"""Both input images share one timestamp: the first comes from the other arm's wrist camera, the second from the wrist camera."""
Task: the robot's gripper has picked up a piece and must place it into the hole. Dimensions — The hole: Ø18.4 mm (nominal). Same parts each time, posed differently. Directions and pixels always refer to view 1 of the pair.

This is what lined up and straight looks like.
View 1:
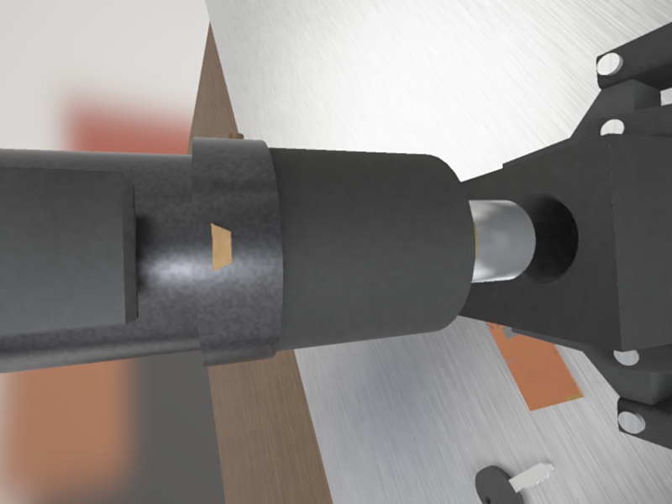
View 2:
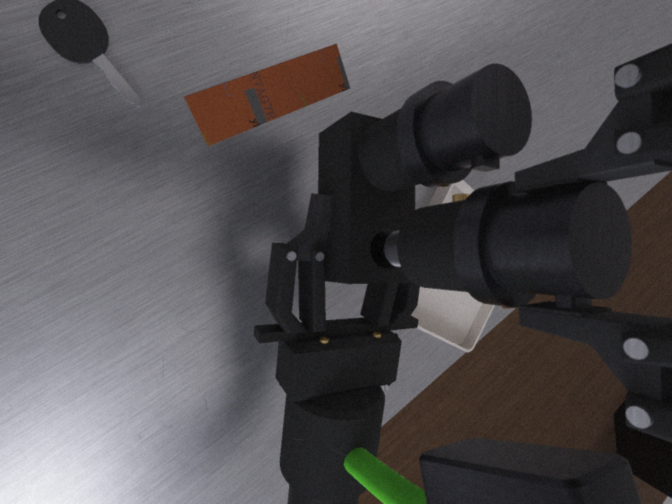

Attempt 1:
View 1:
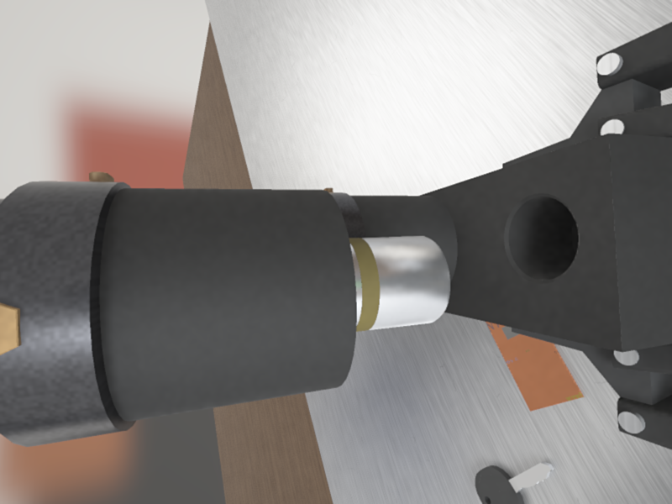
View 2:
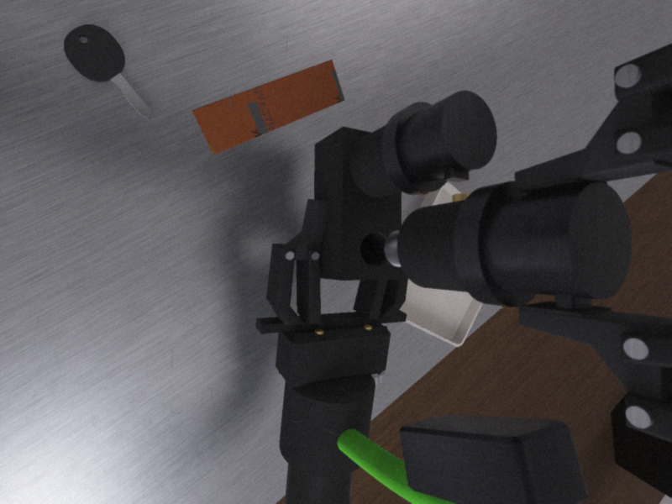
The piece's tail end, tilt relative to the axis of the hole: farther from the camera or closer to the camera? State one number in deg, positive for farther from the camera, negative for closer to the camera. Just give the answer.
0.0
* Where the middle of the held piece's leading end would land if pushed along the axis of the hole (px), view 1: (541, 270)

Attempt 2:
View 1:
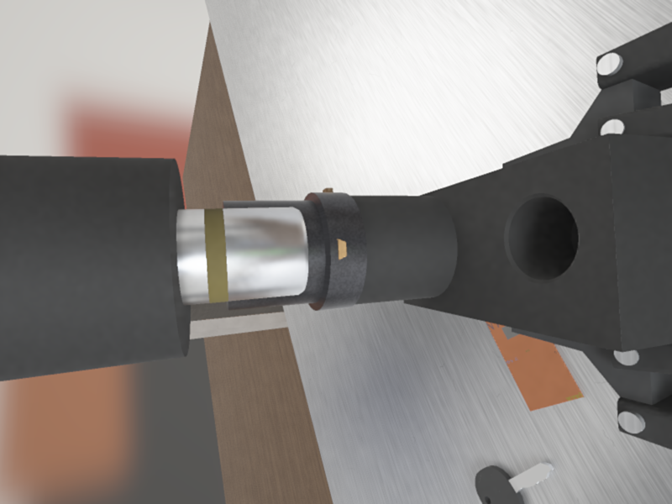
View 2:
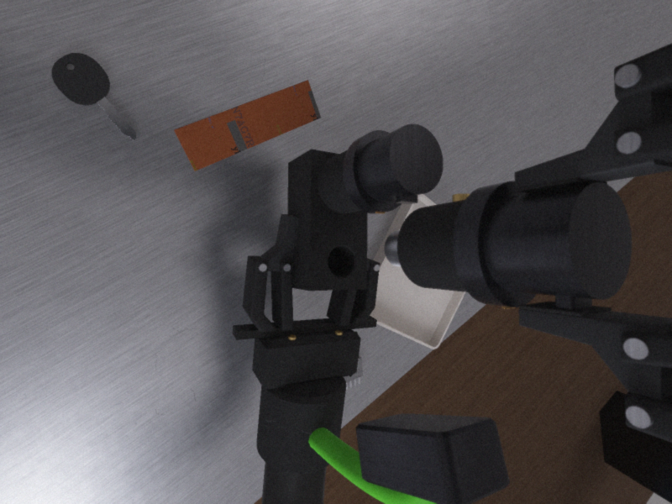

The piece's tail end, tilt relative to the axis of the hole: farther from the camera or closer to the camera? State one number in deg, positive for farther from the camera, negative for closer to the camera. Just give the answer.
-0.1
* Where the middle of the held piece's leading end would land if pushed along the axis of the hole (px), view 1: (515, 241)

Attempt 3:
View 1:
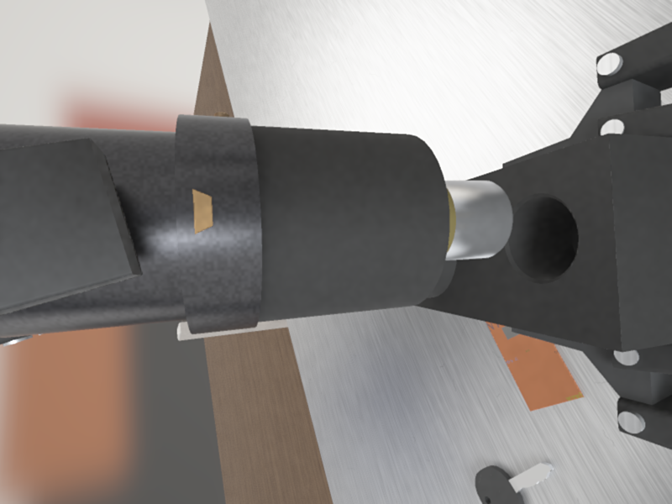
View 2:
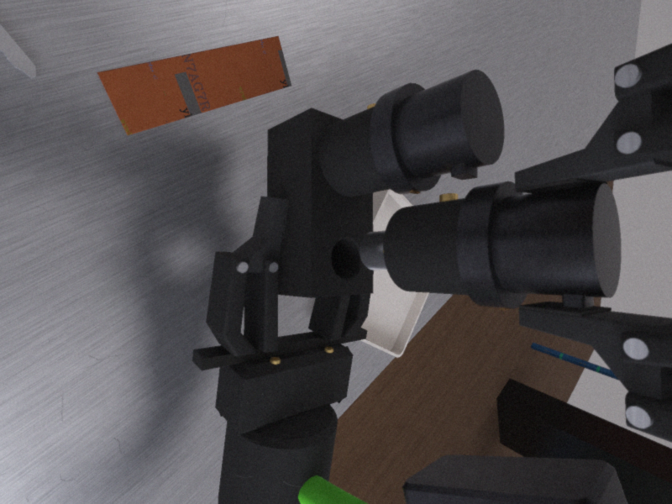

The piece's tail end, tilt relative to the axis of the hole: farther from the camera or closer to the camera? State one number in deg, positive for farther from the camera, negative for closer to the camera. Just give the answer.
0.0
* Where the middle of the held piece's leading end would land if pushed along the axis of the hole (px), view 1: (524, 218)

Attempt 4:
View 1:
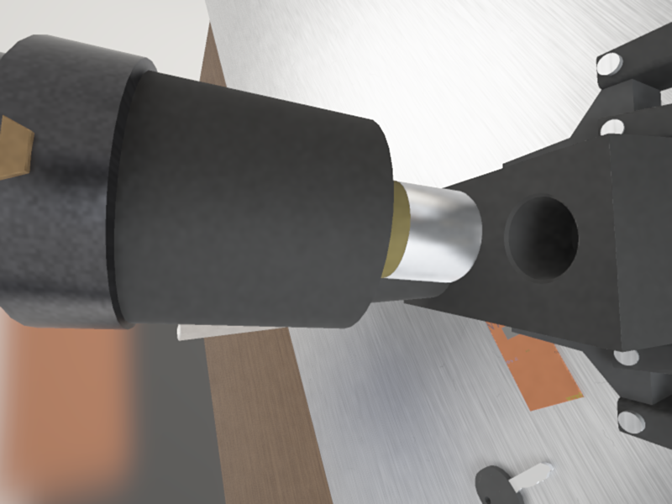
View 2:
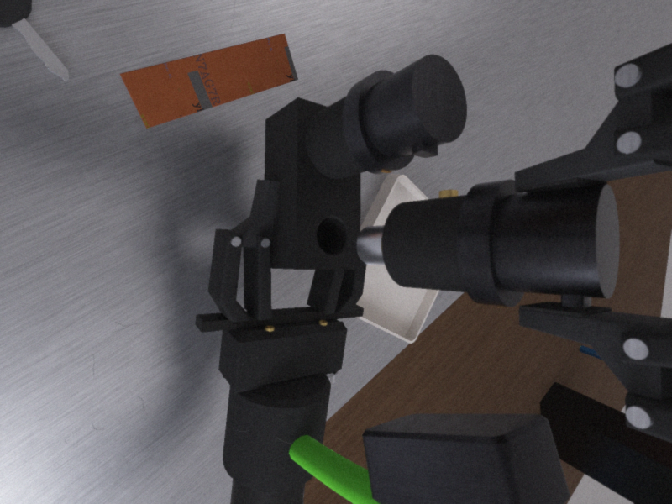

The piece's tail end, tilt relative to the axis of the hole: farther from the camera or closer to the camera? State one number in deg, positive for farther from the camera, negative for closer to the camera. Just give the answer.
-0.6
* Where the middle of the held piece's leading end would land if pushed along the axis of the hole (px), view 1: (559, 233)
